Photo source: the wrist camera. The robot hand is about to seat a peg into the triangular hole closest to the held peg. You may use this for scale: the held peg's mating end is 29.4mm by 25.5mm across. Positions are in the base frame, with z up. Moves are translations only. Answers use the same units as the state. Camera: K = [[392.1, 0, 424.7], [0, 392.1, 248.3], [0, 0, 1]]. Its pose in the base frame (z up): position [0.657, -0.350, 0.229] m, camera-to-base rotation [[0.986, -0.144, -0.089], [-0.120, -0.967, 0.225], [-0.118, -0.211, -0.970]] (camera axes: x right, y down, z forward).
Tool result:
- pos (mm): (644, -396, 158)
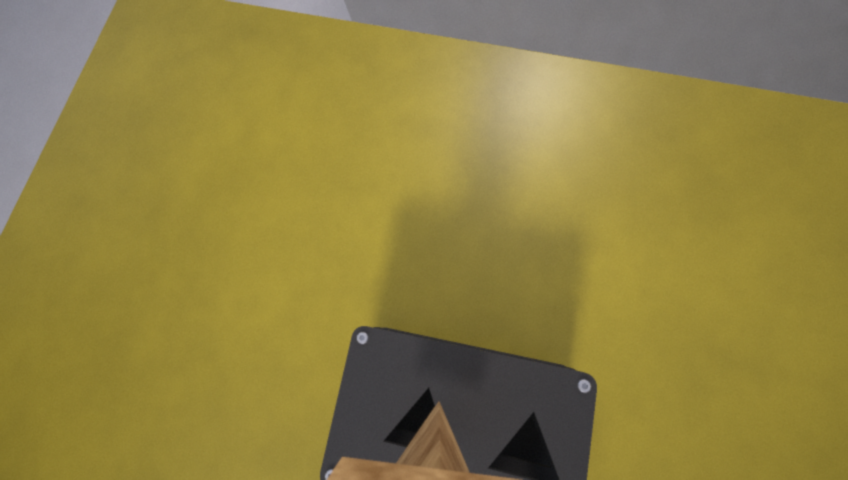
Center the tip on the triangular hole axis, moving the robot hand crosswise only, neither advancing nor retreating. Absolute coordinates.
(636, -393, 158)
